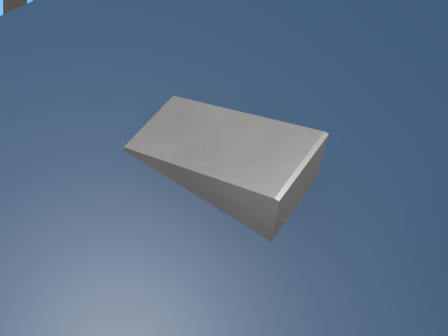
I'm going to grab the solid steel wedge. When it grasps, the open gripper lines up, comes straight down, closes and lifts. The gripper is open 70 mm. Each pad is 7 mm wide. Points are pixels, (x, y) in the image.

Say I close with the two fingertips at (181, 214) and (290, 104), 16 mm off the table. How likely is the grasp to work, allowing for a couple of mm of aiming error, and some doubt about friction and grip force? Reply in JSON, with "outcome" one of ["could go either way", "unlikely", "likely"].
{"outcome": "likely"}
